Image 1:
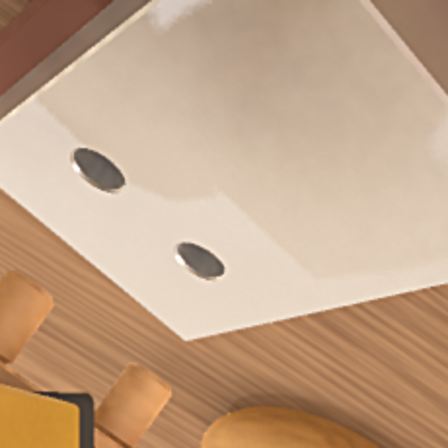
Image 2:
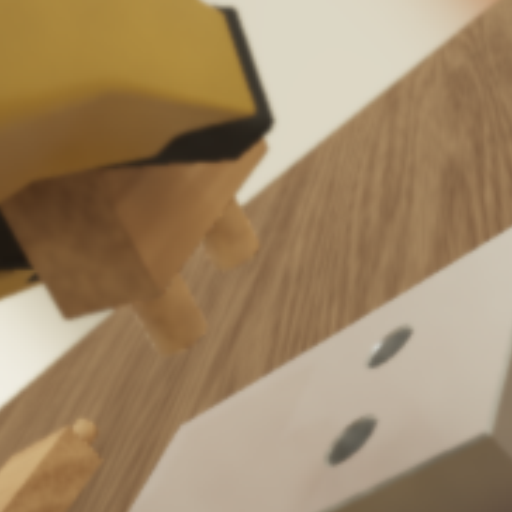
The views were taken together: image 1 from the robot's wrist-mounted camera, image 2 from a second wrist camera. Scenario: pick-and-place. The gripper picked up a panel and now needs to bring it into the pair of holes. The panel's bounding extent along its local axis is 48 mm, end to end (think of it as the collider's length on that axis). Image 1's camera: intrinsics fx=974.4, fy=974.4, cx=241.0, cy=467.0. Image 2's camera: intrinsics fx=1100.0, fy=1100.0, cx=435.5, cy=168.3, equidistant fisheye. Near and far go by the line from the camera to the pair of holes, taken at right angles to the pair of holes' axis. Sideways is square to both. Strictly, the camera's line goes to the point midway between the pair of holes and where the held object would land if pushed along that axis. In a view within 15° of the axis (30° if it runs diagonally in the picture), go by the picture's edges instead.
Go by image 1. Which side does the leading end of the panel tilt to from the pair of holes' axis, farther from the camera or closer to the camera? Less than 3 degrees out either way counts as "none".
Closer
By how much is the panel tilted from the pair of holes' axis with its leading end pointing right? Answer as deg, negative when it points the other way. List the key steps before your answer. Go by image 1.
Leading end at [95, 331]
10 mm back along its center line: [44, 402]
If it were straight, that would be at [52, 403]
The difference has a component of 7.8 px left
At about 9.09 px/mm, that's 7.8 / 9.09 = 0.9 mm
Its tail end leans asin(0.9 / 10) = 5° that way, so its leading end points right
=> 5
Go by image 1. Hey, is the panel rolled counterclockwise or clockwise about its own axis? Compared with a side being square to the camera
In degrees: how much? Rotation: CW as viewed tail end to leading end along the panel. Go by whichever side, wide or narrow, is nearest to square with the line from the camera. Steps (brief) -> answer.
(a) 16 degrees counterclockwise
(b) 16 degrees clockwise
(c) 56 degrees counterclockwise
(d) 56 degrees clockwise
Across its leading end, its midline runs from [11, 267] to [172, 389]
Square to the camera, that would run from [9, 268] to [178, 391]
So it's rolled about 16° clockwise
=> b
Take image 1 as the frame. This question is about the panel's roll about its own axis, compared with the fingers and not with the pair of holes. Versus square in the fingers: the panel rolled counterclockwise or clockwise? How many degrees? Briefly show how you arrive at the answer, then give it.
Across its leading end, its midline runs from [11, 267] to [172, 389]
Square in the fingers, that would run from [20, 270] to [161, 383]
So it's rolled about 15° counterclockwise
=> 15 degrees counterclockwise
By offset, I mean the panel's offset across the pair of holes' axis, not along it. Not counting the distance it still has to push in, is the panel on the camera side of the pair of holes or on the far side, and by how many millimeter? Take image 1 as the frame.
On the camera side, 6.6 mm.
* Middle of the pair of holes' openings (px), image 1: [150, 218]
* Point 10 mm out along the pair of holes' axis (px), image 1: [113, 280]
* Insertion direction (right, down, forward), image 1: [0.43, -0.85, 0.32]
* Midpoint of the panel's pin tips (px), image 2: [212, 298]
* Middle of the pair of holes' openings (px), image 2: [370, 390]
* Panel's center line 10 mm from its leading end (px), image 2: [172, 222]
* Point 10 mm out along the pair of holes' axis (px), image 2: [312, 329]
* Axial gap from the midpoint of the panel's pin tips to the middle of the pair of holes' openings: 19.6 mm
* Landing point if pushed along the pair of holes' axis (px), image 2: [327, 418]
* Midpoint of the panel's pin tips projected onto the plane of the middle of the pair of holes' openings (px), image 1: [172, 200]
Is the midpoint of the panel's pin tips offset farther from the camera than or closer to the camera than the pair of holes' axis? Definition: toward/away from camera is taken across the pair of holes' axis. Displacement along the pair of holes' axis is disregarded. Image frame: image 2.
Farther
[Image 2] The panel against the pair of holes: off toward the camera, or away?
away
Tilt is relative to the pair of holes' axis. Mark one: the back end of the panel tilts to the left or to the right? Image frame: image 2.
right
